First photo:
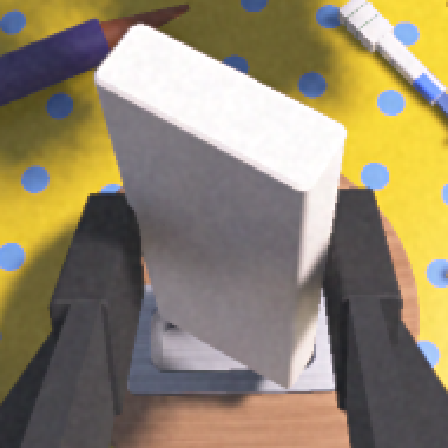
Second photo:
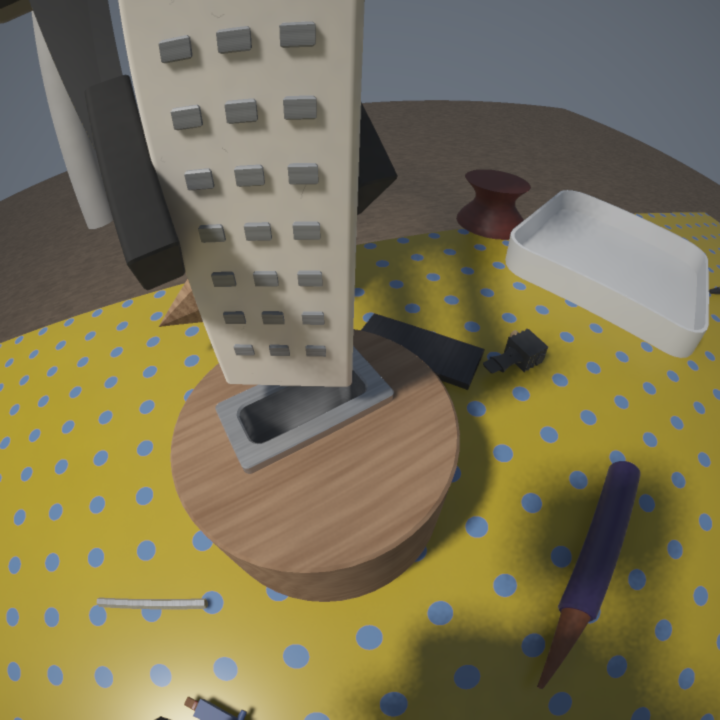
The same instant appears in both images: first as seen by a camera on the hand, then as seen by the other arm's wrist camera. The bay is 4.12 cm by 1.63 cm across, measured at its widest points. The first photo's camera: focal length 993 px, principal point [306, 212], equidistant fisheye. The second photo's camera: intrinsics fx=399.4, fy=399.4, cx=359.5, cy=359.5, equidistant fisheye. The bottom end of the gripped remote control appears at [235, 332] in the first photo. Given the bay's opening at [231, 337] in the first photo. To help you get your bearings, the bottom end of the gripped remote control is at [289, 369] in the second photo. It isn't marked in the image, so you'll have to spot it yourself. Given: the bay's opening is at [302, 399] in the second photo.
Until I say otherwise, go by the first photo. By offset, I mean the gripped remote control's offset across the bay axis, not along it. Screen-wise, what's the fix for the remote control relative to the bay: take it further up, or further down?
Take it further up on the screen.
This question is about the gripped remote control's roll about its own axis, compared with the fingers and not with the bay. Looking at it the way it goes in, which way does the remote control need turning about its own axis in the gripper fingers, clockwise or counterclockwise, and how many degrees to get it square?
32° counterclockwise
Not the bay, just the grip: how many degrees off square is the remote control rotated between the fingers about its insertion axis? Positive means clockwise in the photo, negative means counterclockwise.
32°
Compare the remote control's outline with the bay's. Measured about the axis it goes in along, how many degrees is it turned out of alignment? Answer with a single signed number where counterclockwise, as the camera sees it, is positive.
-32 degrees
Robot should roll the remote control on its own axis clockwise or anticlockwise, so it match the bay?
anticlockwise
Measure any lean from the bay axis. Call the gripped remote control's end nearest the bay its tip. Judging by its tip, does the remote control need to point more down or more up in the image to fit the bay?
up
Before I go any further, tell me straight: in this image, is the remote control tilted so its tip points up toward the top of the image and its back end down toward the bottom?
No
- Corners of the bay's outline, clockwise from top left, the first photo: [150, 307], [311, 304], [314, 367], [150, 370]
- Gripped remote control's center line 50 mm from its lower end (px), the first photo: [228, 250]
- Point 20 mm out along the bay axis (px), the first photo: [228, 321]
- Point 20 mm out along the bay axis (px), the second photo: [292, 355]
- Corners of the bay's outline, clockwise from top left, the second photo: [235, 409], [344, 358], [370, 388], [253, 446]
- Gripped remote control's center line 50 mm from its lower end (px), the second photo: [265, 226]
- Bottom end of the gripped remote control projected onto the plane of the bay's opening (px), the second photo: [296, 398]
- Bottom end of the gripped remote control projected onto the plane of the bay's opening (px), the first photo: [237, 342]
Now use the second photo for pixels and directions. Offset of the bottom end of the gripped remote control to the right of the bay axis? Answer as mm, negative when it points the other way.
-1.8
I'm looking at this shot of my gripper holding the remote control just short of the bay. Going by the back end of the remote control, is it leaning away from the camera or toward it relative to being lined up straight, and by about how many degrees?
Toward the camera, 7°
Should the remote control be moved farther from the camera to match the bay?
No
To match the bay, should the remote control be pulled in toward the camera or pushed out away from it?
Pulled in
